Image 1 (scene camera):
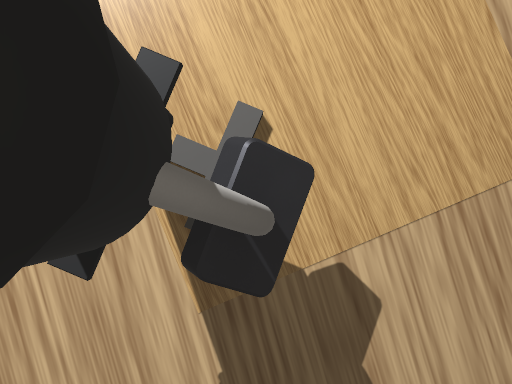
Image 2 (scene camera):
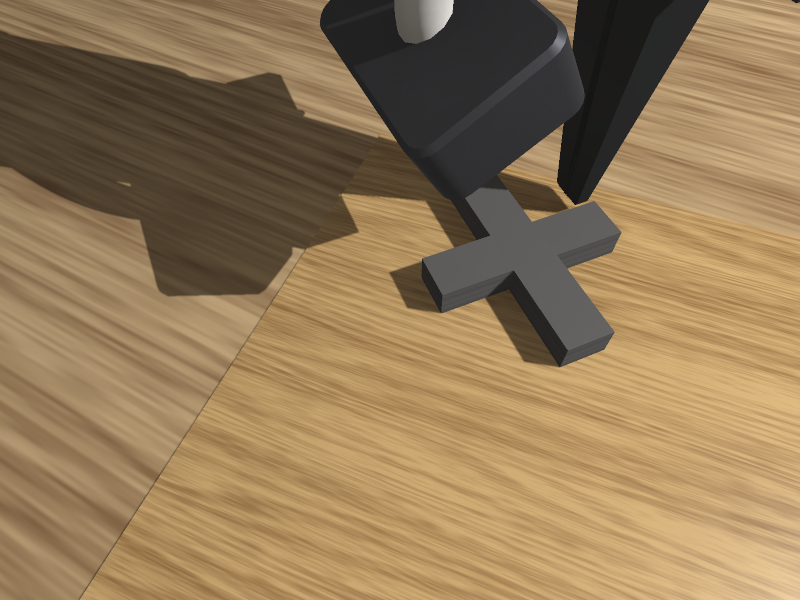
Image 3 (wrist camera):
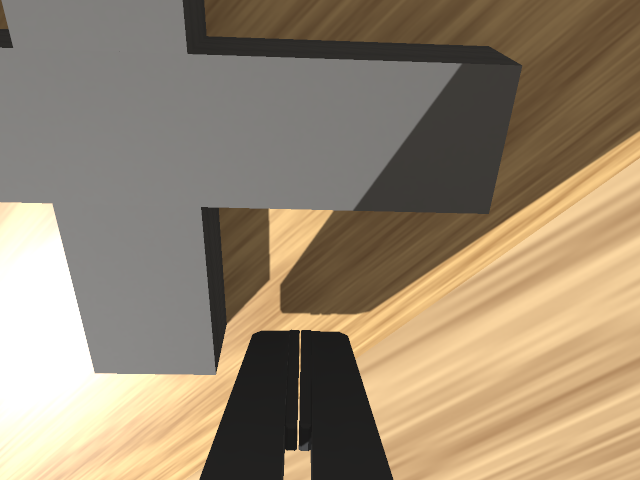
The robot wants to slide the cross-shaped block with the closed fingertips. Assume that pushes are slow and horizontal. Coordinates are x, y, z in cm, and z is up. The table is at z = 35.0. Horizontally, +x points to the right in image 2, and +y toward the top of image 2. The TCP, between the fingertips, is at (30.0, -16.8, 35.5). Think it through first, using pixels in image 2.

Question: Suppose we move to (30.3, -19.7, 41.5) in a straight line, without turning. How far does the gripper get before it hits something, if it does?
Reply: Path of the gripper's tip: (570, 193) to (654, 104)
Height above the table: 0.5 cm to 6.5 cm
Nothing is in the way.
Answer: All the way
